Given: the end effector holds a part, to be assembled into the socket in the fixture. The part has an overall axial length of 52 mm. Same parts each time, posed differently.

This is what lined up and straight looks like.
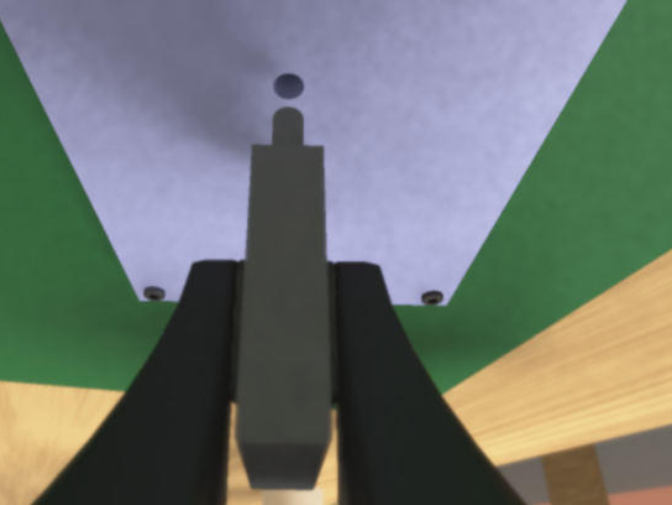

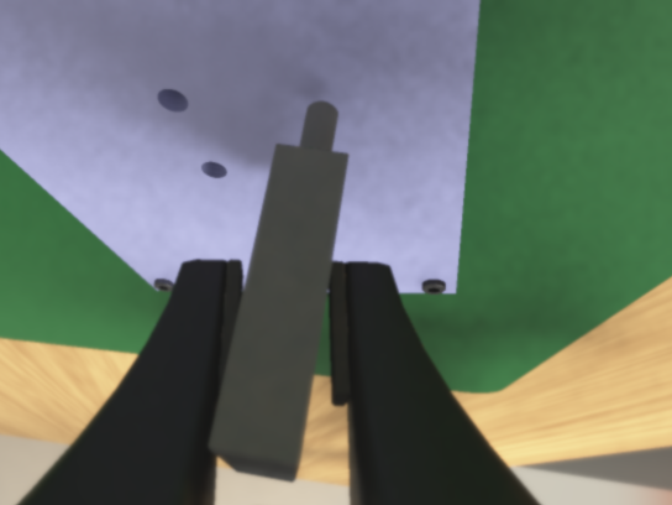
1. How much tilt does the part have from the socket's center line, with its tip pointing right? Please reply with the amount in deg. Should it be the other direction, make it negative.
3

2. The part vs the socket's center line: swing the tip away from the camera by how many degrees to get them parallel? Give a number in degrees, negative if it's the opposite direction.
1

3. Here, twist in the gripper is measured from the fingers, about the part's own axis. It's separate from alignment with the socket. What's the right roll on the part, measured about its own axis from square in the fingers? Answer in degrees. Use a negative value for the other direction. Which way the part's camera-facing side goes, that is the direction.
0

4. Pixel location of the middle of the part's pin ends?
(319, 148)

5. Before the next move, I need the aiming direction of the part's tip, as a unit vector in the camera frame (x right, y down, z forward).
[0.18, -0.92, 0.36]

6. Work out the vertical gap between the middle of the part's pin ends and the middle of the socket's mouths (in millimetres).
2.6 mm

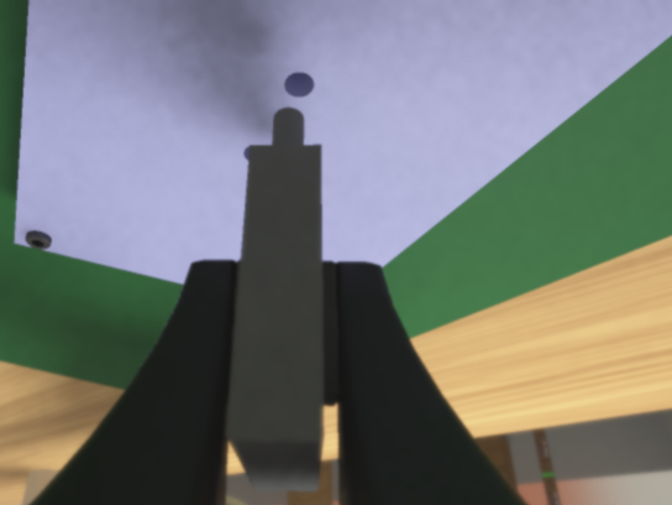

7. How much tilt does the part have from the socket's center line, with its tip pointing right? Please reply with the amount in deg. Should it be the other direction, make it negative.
1

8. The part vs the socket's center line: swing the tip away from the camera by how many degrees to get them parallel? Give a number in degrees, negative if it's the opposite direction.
0

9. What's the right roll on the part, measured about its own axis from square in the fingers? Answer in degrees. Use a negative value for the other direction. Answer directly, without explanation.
-2

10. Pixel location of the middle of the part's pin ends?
(290, 158)

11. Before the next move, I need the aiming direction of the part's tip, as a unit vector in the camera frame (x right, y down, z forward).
[0.03, -0.88, 0.47]

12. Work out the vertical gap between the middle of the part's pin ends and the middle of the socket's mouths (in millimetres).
9.8 mm

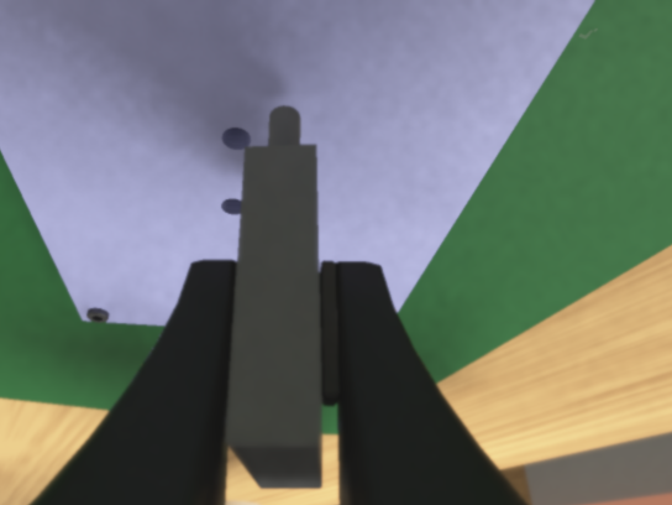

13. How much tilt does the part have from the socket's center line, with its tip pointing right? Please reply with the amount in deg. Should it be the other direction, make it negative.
0

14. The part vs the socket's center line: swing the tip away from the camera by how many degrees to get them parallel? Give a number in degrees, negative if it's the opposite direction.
2

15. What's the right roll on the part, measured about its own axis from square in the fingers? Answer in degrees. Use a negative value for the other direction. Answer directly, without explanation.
-4

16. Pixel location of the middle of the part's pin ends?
(288, 156)

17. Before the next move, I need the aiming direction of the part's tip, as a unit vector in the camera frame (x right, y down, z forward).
[0.02, -0.89, 0.45]

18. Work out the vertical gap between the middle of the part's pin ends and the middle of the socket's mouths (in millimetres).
3.2 mm

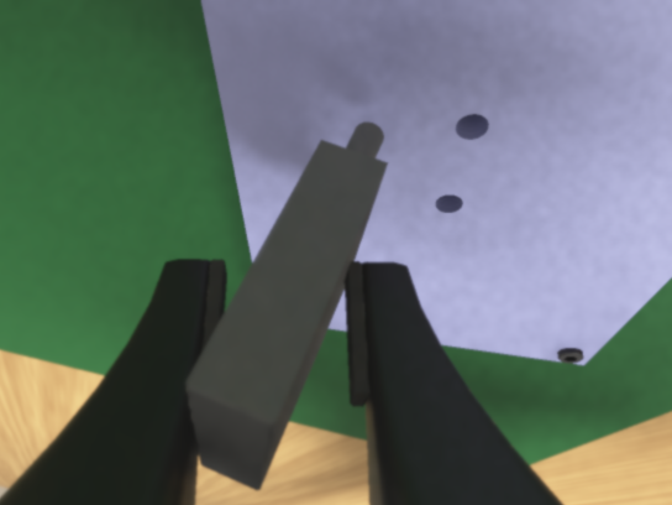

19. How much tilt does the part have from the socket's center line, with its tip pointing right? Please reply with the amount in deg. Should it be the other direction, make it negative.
10

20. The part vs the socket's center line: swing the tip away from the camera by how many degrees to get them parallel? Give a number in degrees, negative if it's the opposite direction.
-4

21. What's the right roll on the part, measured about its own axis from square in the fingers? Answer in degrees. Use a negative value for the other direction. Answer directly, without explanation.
5

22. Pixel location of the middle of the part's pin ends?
(358, 174)

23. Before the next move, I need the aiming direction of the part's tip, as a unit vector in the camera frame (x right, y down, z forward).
[0.38, -0.77, 0.51]

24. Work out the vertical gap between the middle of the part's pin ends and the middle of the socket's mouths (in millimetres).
5.4 mm

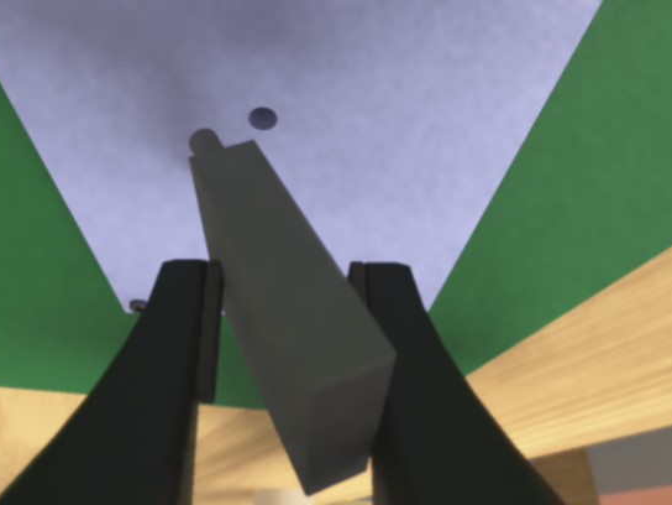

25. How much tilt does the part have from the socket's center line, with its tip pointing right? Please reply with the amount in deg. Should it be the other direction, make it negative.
-22

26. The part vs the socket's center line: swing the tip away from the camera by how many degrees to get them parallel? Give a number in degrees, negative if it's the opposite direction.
-14

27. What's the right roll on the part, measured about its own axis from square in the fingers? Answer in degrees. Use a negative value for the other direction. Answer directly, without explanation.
-2

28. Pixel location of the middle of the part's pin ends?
(210, 184)

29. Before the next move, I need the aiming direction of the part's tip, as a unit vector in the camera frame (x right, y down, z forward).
[-0.38, -0.72, 0.58]

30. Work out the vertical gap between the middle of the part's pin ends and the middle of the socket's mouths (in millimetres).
8.0 mm

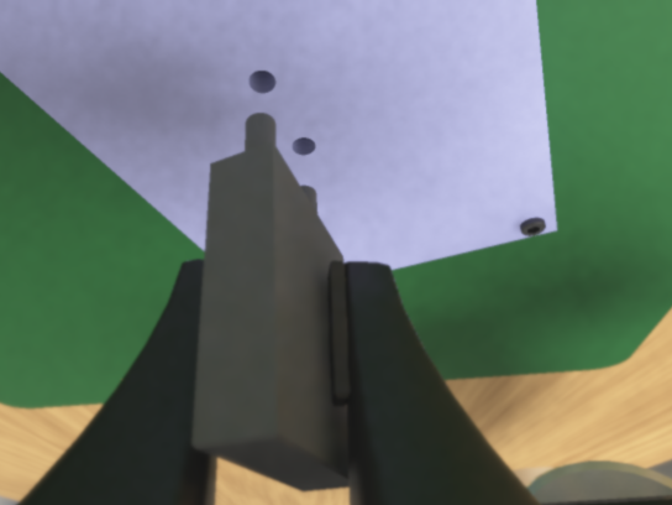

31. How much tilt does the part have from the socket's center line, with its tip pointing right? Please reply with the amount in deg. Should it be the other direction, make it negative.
-2

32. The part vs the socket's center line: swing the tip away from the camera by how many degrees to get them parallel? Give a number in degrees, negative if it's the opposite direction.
-1

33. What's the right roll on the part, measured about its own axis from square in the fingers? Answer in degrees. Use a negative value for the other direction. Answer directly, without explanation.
-24

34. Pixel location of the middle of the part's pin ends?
(283, 159)

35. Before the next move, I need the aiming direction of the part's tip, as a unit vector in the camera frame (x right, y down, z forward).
[-0.02, -0.87, 0.48]

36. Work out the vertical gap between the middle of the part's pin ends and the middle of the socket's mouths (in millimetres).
17.6 mm

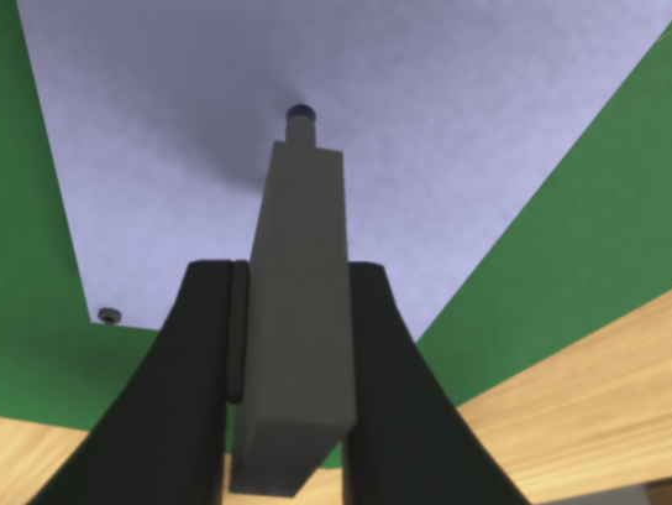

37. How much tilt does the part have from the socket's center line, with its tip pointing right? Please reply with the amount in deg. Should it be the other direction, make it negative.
0

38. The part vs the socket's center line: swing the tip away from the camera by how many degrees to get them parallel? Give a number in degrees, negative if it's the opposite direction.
0

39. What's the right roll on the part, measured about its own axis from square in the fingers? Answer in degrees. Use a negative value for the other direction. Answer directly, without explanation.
10

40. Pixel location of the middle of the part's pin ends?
(290, 168)

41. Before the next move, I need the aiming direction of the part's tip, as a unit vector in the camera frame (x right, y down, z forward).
[0.03, -0.83, 0.55]

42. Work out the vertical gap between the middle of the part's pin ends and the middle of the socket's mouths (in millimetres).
2.1 mm
